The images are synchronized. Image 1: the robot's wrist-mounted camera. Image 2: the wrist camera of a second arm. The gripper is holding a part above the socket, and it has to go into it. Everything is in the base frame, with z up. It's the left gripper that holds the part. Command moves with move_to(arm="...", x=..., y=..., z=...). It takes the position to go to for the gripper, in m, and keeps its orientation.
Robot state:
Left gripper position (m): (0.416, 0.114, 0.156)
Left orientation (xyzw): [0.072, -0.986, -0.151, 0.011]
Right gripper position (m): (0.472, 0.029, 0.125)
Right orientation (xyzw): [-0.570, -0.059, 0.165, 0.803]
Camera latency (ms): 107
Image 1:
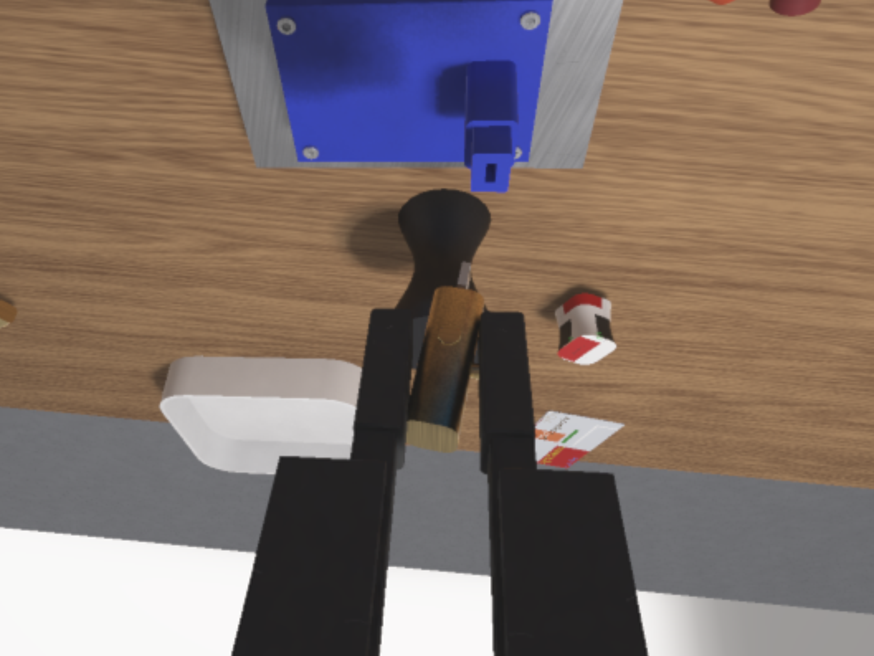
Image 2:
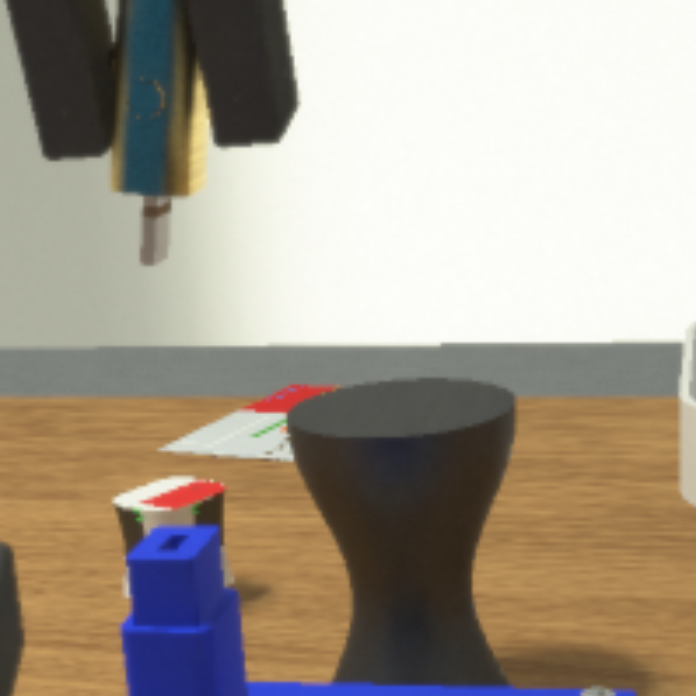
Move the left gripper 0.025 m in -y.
move_to(arm="left", x=0.416, y=0.089, z=0.156)
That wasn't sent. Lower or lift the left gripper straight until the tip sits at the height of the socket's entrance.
move_to(arm="left", x=0.416, y=0.114, z=0.111)
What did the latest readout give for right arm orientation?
[-0.570, -0.059, 0.165, 0.803]
